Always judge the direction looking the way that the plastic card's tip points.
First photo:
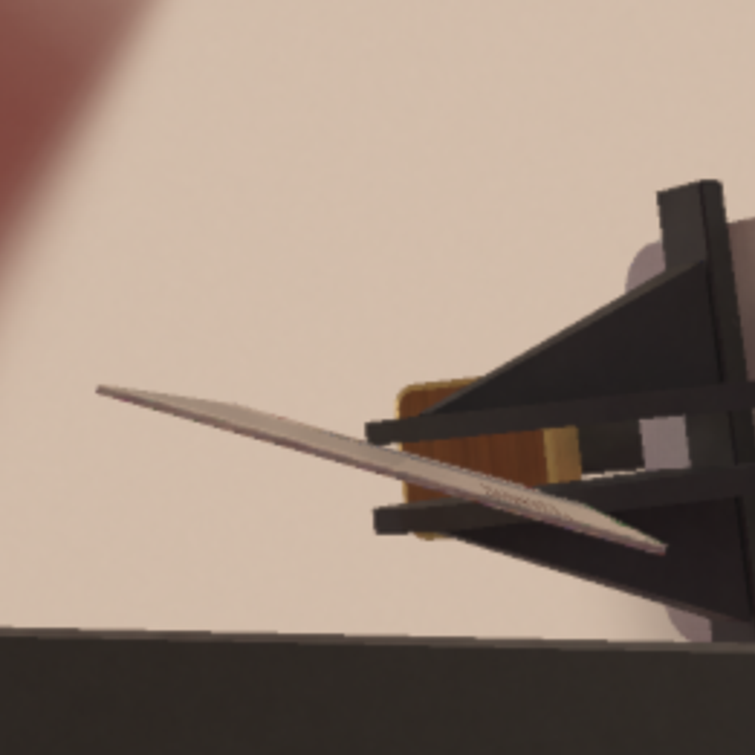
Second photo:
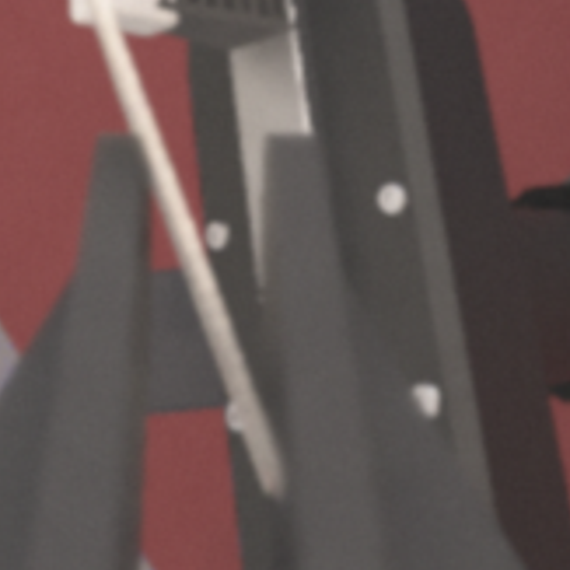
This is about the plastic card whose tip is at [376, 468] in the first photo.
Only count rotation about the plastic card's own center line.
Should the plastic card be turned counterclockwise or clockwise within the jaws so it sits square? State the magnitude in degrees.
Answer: Clockwise, 21°
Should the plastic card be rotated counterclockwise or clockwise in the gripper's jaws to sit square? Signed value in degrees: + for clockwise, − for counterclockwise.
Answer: +21
